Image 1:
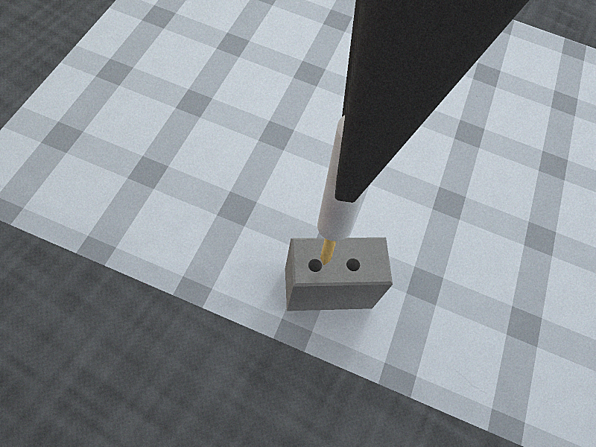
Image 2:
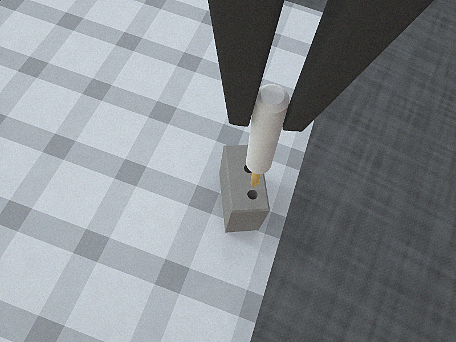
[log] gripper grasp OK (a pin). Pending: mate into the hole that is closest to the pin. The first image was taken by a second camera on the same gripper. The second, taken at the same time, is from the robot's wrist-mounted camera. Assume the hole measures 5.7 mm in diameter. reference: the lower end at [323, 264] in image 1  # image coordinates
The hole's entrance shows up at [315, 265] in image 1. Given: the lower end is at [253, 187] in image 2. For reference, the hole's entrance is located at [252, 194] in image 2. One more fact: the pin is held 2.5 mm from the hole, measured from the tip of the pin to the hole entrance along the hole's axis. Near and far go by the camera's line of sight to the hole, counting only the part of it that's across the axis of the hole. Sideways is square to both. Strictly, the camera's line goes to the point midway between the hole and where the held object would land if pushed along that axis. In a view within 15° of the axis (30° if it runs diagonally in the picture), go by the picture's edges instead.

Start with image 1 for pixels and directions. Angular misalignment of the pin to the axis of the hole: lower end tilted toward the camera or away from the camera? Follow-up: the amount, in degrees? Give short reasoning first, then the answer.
Lower end at [323, 264]
30 mm back along its center line: [333, 227]
If it were straight, that would be at [336, 234]
The difference has a component of 5.2 px away from the camera
At about 2.56 px/mm, that's 5.2 / 2.56 = 2.0 mm
Its top leans asin(2.0 / 30) = 4° that way, so its lower end points toward the camera
So: Toward, 4°
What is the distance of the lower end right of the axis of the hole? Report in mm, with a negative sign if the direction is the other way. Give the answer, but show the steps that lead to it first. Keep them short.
Lower end at [323, 264], hole at [315, 265]
Gap along the axis ≈ 2.5 mm
Pushed straight in, it lands at [323, 266]
Its miss has a component of 7.9 px right
Scale that way ≈ 2.45 px/mm
Offset = 7.9 / 2.45 = 3.2 mm
So: 3.2
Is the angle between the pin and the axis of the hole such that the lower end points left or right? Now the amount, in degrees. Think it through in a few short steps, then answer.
Lower end at [323, 264]
30 mm back along its center line: [333, 227]
If it were straight, that would be at [336, 234]
The difference has a component of 4.3 px left
At about 2.87 px/mm, that's 4.3 / 2.87 = 1.5 mm
Its top leans asin(1.5 / 30) = 3° that way, so its lower end points right
So: Right, 3°
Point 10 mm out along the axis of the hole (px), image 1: [318, 256]
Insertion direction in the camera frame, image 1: [-0.09, 0.44, 0.89]
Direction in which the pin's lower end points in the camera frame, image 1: [-0.07, 0.51, 0.86]
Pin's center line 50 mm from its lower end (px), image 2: [262, 143]
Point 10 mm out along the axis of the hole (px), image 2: [255, 187]
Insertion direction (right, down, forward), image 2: [-0.09, 0.44, 0.89]
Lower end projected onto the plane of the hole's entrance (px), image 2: [252, 189]
